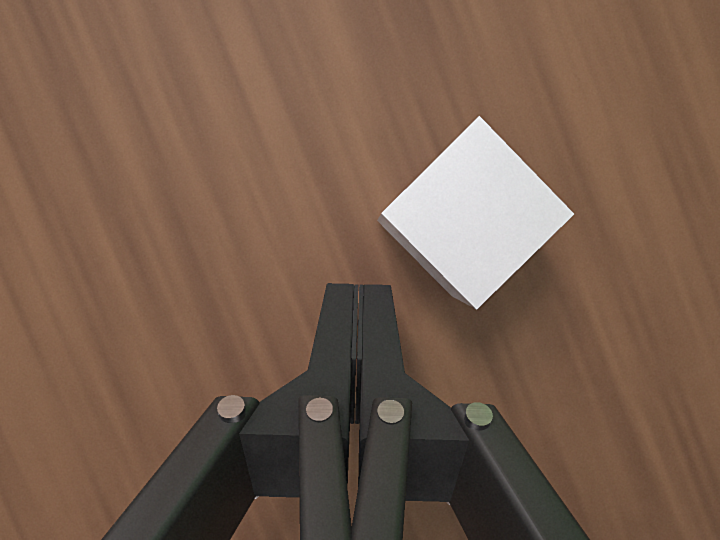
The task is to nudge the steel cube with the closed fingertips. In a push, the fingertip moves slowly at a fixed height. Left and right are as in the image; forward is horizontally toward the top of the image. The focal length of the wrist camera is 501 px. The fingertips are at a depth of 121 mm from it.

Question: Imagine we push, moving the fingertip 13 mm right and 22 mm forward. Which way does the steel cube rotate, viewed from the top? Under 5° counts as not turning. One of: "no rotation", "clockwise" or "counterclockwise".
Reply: clockwise

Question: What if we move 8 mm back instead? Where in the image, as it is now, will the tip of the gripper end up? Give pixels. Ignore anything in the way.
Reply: (357, 351)

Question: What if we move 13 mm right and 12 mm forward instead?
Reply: (410, 271)

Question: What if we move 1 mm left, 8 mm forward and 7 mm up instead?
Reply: (355, 290)
